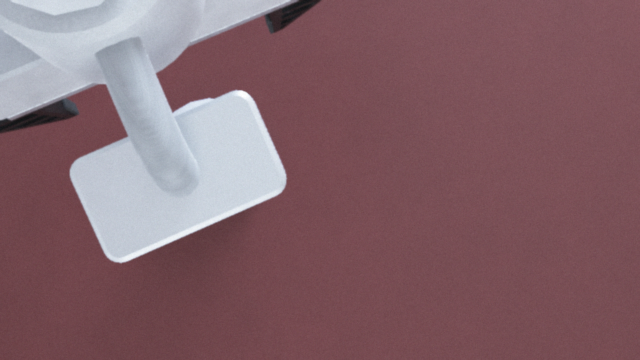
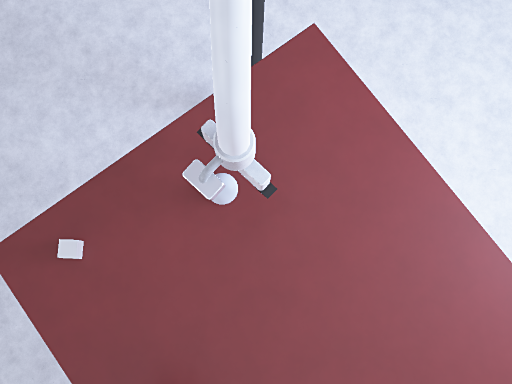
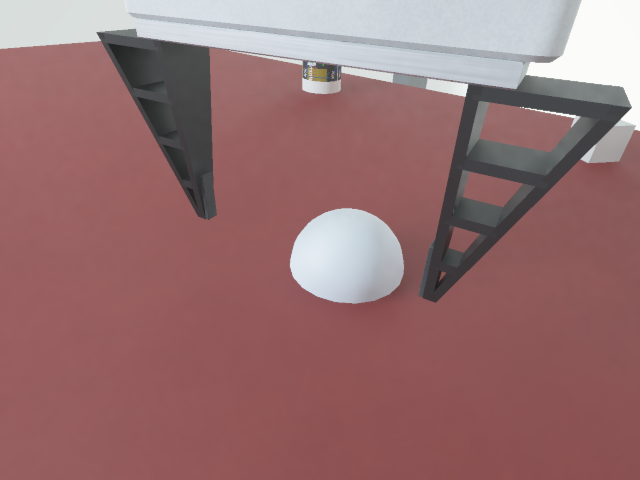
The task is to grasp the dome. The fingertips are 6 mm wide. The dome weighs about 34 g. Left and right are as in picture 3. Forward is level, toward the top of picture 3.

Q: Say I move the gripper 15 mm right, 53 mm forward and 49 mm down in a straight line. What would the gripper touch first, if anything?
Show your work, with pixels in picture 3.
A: Path of the gripper's tip: (304, 250) to (330, 267)
Height above the table: 34 mm to -15 mm
After 52 mm, a finger hits the table at (416, 293).
Answer: The table
